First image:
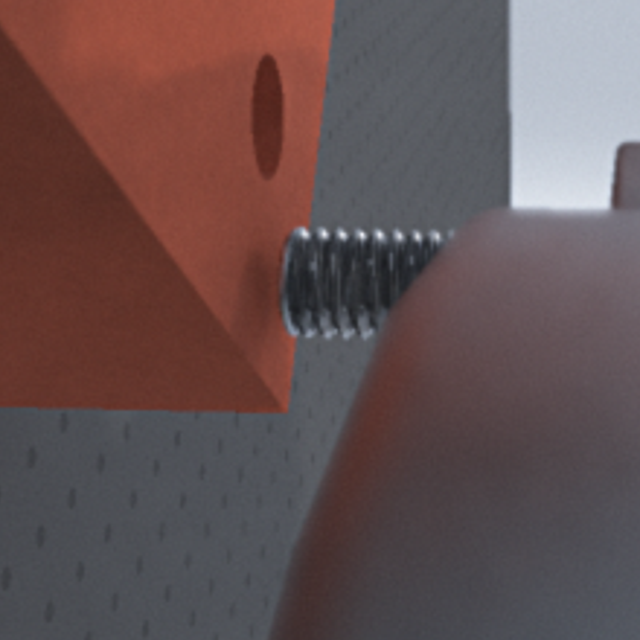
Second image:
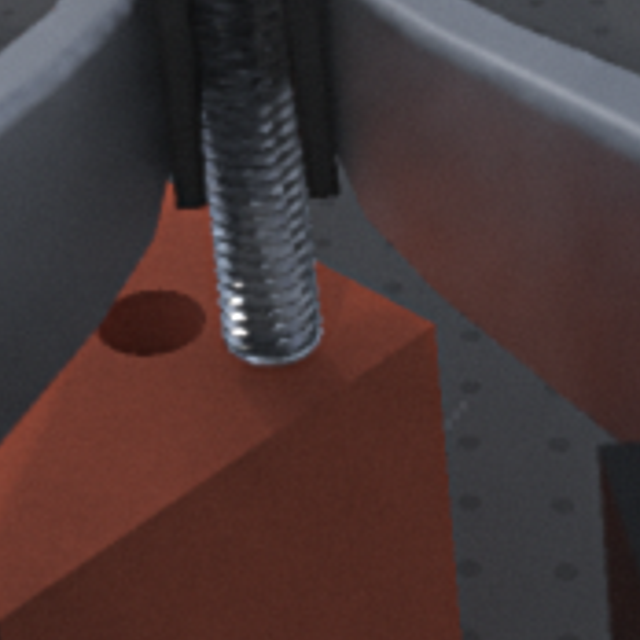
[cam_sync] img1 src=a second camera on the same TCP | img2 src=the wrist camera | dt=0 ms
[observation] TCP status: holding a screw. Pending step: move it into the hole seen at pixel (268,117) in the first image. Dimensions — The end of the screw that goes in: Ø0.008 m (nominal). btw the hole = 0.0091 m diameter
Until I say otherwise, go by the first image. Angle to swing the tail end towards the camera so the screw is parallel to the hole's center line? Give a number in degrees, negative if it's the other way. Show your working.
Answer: If it were straight, the screw would be seen about 76° from end-on
It's seen about 76° from end-on
Its tail end leans 76 - 76 = 0°
=> 0
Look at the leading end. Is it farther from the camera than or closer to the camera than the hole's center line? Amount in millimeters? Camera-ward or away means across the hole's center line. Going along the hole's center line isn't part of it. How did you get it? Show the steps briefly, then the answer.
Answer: The first image: leading end at (290, 282), hole at (268, 117)
The second image: leading end at (273, 337), hole at (151, 322)
Let g be the gap along the axis, d the offset away from the first image's camera, and s the offset downward in the first image
s ≈ 11.8 mm
In the first image it looks 1.5 mm out along the axis: 0.97 g + 0.25 d - 0.01 s = 1.5
In the second image it looks 9.4 mm across the axis (right is positive): 0.48 d + 0.88 s = 9.4
Solving: g = 2.2 mm, d = -2.1 mm
=> closer, 2.1 mm
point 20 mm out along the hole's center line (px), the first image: (546, 124)
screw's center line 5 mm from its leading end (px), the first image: (360, 283)
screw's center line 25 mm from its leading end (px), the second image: (242, 50)
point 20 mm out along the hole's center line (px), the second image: (125, 102)
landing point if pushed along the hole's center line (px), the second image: (275, 361)
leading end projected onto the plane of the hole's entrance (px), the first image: (260, 281)
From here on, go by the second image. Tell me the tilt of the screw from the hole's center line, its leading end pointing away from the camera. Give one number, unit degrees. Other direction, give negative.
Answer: 0
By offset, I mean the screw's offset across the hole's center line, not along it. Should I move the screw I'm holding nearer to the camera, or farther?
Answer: I should move it farther.
